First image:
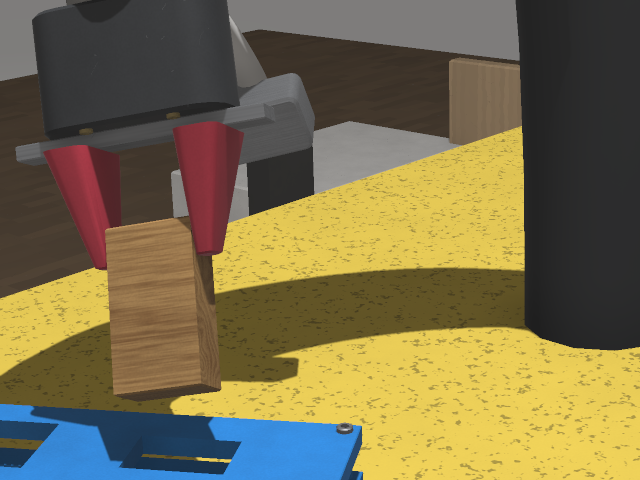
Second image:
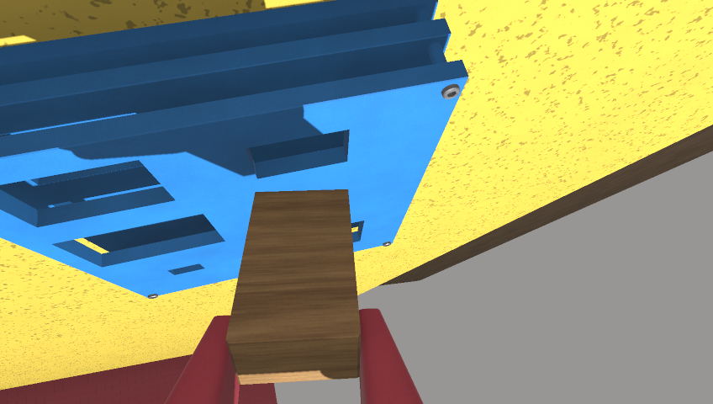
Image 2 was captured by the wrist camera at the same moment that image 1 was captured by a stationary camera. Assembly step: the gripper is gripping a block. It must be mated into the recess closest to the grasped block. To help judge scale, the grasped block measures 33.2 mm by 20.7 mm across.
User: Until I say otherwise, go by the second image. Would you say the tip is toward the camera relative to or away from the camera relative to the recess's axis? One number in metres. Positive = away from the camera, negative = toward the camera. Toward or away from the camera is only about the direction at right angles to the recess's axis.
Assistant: 0.000

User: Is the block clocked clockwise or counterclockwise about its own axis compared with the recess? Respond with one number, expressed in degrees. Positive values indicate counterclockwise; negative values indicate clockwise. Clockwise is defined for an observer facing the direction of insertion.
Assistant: -2

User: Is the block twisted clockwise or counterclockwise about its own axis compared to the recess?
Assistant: Clockwise

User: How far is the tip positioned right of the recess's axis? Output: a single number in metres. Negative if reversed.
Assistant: -0.003

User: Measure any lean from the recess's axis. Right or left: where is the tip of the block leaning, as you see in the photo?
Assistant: right

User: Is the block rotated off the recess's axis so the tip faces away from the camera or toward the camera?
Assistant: Away

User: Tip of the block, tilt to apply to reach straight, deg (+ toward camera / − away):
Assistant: 31°
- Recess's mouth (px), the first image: [181, 454]
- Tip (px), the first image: [168, 394]
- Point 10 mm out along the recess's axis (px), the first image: [179, 429]
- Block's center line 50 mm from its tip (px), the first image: [159, 258]
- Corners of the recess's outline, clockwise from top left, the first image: [141, 435], [241, 441], [223, 474], [118, 467]
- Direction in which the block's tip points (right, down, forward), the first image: [0.09, 0.97, -0.24]
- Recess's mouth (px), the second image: [300, 155]
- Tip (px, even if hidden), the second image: [303, 211]
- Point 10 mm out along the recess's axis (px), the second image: [305, 178]
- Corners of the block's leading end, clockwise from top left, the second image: [257, 192], [346, 189], [346, 229], [264, 232]
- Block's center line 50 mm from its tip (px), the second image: [298, 323]
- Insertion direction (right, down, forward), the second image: [-0.24, -0.91, 0.35]
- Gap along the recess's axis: 0.024 m
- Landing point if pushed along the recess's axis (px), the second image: [292, 156]
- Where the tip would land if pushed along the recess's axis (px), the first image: [172, 453]
